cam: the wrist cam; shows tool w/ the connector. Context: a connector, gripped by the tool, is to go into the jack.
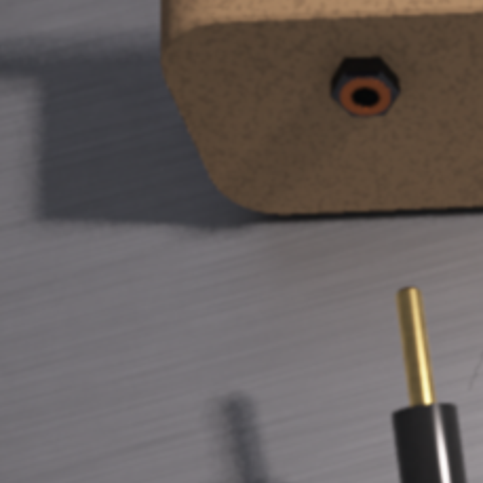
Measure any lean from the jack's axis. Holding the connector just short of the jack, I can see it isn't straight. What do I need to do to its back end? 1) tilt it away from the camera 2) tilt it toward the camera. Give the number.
2
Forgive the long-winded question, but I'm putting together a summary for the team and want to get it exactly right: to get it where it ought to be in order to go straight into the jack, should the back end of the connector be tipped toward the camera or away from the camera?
Toward
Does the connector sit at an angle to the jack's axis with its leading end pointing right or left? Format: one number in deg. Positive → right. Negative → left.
-5
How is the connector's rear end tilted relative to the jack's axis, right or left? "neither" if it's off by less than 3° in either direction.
right
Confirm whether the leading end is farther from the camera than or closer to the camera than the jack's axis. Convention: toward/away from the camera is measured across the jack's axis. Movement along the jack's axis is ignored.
closer
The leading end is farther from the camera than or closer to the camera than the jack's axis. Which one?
closer
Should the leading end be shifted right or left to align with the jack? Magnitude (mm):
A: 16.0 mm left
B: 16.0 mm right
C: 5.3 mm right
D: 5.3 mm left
D
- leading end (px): (407, 290)
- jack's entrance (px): (365, 97)
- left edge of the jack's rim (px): (350, 97)
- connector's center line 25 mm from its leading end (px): (430, 458)
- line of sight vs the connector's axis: 70°
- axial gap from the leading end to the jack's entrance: 33.6 mm
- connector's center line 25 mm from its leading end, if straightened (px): (414, 455)
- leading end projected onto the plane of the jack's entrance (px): (399, 81)
